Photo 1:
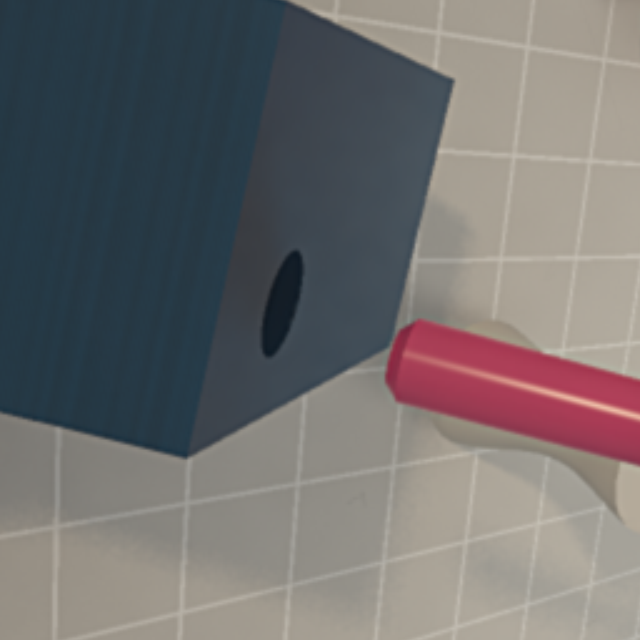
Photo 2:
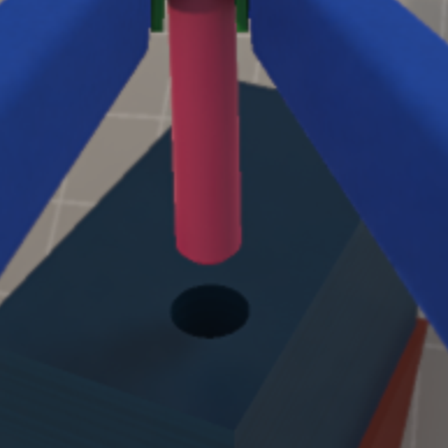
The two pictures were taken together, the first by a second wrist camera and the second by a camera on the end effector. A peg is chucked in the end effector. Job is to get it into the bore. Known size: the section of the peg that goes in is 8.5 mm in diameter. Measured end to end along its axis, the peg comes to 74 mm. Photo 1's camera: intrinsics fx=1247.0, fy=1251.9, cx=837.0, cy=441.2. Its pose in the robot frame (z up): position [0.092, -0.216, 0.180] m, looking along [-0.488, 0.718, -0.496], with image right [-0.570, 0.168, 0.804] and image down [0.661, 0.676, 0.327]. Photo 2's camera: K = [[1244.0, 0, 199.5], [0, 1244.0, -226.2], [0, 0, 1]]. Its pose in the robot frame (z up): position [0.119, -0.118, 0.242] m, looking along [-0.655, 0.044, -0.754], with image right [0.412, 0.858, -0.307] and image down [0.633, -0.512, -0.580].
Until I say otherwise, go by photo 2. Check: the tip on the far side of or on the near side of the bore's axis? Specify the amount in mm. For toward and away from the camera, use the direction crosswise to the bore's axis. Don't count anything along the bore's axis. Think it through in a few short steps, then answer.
Photo 2: tip at (208, 250), bore at (210, 310)
Photo 1: tip at (394, 356), bore at (282, 304)
Let g be the gap along the axis, d the offset away from photo 2's camera, and s the offset to the right in photo 2
s ≈ 0.1 mm
In photo 2 it looks 7.2 mm out along the axis: 0.78 g + 0.62 d = 7.2
In photo 1 it looks 2.1 mm across the axis (down is positive): -0.6 d + 0.8 s = 2.1
Solving: g = 11.9 mm, d = -3.4 mm
=> near side, 3.4 mm
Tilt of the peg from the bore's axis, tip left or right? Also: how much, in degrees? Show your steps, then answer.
Tip at (208, 250)
30 mm back along its center line: (202, 43)
If it were straight, that would be at (202, 43)
The difference has a component of 0.0 px left
At about 7.97 px/mm, that's 0.0 / 7.97 = 0.0 mm
Its rear end leans asin(0.0 / 30) = 0° that way
=> 0 degrees
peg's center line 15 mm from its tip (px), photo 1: (546, 397)
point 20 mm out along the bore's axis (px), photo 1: (486, 359)
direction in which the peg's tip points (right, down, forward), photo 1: [-0.95, -0.26, -0.17]
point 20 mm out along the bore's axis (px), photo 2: (206, 181)
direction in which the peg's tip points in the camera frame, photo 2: [0.03, 0.97, 0.26]
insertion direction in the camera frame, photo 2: [0.03, 0.97, 0.26]
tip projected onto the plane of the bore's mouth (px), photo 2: (211, 327)
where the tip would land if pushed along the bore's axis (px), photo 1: (269, 322)
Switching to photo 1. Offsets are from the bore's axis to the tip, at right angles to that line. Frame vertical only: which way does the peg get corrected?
Toward the top
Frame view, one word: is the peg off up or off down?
down
